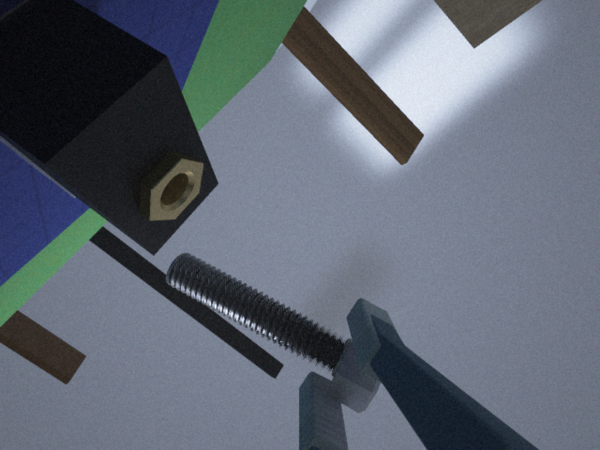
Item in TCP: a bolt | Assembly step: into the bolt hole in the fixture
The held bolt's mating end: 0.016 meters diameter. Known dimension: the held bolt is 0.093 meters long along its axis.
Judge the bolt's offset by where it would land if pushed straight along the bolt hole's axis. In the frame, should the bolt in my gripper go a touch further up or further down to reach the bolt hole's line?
up

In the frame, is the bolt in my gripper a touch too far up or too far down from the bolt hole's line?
down

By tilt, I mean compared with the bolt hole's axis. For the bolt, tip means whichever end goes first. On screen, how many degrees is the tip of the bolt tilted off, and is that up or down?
7.6°, down
